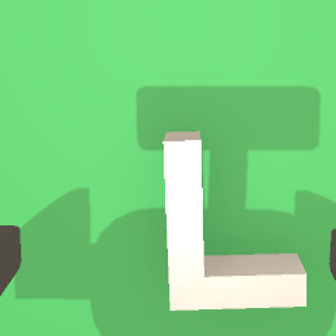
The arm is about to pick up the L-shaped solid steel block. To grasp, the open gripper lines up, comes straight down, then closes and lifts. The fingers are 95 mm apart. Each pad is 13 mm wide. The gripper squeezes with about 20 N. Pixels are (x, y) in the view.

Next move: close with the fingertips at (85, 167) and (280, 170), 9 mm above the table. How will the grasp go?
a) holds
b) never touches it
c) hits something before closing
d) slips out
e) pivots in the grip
a
